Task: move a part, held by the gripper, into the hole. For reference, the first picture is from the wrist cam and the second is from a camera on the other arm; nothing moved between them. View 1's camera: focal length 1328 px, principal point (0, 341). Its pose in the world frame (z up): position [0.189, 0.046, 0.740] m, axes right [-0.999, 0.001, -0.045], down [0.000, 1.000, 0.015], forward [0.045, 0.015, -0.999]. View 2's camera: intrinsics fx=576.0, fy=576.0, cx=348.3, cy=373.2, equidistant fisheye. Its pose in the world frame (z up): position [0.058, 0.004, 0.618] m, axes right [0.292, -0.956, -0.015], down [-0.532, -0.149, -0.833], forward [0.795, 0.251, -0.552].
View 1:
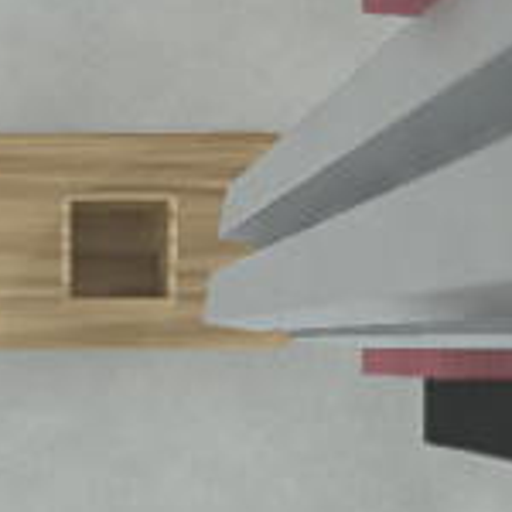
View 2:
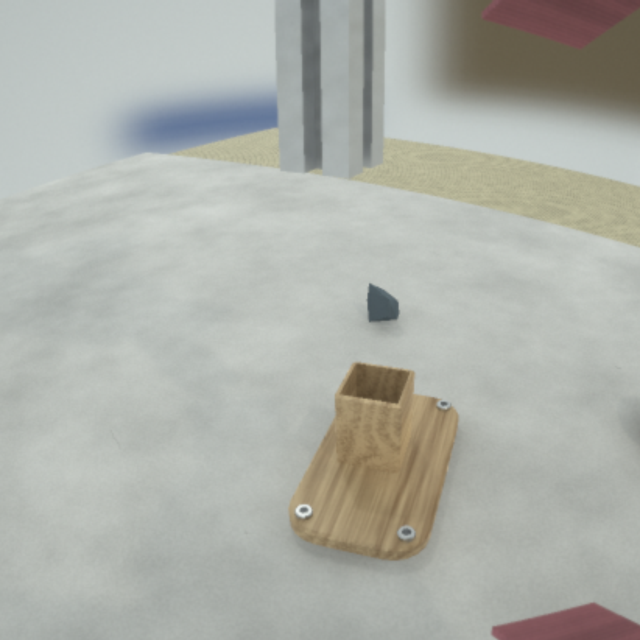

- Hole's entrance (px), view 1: (118, 249)
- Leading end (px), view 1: (281, 267)
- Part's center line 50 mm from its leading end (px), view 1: (396, 229)
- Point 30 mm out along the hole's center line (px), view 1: (128, 237)
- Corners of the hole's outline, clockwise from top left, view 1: (69, 200), (168, 199), (168, 299), (69, 299)
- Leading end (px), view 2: (332, 166)
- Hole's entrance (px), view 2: (376, 382)
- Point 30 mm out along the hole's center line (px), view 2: (377, 279)
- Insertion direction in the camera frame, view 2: [0.02, 0.83, 0.55]
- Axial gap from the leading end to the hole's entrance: 61 mm
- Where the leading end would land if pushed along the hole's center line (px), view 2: (339, 413)
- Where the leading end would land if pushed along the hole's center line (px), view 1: (216, 283)
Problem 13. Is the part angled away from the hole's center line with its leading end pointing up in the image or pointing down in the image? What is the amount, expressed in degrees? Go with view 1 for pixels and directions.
Down, 1°
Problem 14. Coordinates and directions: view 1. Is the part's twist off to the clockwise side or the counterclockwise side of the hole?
clockwise
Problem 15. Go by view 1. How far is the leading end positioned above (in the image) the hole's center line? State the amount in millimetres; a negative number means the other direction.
-5
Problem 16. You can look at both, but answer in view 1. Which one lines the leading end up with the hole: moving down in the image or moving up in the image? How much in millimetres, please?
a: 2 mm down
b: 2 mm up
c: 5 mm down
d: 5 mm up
d
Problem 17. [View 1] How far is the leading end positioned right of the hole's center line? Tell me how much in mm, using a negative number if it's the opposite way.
15
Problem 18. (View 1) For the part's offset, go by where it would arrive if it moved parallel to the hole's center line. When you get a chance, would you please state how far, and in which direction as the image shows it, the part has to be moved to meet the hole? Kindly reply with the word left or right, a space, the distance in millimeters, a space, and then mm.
left 15 mm
